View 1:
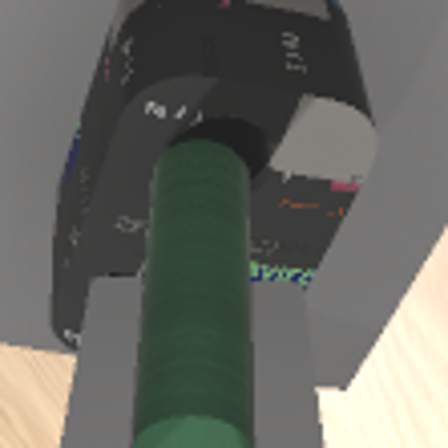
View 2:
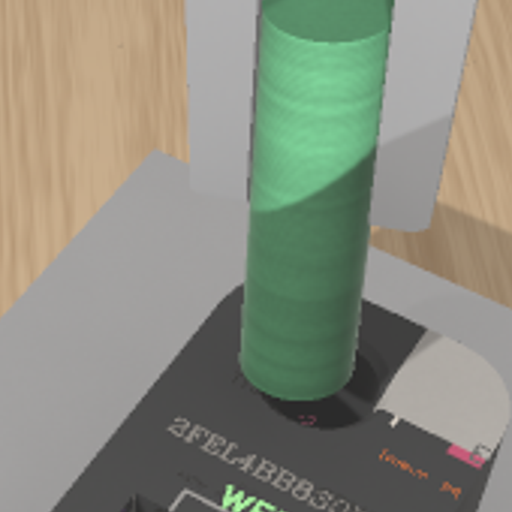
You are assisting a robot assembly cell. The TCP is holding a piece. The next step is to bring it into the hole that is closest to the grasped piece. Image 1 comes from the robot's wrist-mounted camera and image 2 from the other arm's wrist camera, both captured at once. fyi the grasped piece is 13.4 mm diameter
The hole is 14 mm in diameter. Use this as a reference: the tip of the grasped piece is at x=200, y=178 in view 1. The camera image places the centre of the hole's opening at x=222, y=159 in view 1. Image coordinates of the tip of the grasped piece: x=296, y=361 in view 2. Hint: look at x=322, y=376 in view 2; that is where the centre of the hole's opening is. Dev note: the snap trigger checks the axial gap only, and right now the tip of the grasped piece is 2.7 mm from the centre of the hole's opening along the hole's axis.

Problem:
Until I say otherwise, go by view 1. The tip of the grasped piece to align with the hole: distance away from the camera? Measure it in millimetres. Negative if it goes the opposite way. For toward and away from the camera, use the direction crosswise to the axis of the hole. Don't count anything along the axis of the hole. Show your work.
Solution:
View 1: tip at x=200, y=178, hole at x=222, y=159
View 2: tip at x=296, y=361, hole at x=322, y=376
Let g be the gap along the axis, d the offset away from view 1's camera, and s the offset to the right in view 1
s ≈ -3.4 mm
In view 1 it looks 2.3 mm out along the axis: 0.7 g + 0.72 d + 0.01 s = 2.3
In view 2 it looks 1.2 mm out along the axis: 0.65 g - 0.76 d + 0.04 s = 1.2
Solving: g = 2.7 mm, d = 0.6 mm
=> -0.6
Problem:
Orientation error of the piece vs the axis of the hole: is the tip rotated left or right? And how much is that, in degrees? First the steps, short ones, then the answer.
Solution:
Tip at x=200, y=178
30 mm back along its center line: x=196, y=332
If it were straight, that would be at x=215, y=347
The difference has a component of 17.7 px left
At about 8.17 px/mm, that's 17.7 / 8.17 = 2.2 mm
Its back end leans asin(2.2 / 30) = 4° that way, so its tip points right
=> right, 4°
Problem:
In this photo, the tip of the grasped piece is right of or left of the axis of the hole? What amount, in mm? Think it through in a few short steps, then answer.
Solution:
Tip at x=200, y=178, hole at x=222, y=159
Gap along the axis ≈ 2.7 mm
Pushed straight in, it lands at x=199, y=164
Its miss has a component of 23.8 px left
Scale that way ≈ 7.04 px/mm
Offset = 23.8 / 7.04 = 3.4 mm
=> left, 3.4 mm
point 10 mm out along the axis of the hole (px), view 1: x=228, y=210
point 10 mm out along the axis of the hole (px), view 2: x=334, y=321
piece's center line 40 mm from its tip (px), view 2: x=322, y=81
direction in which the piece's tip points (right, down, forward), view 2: [0.05, 0.73, 0.68]
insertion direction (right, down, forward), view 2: [0.00, 0.64, 0.76]
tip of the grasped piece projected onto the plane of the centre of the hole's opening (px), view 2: x=293, y=375
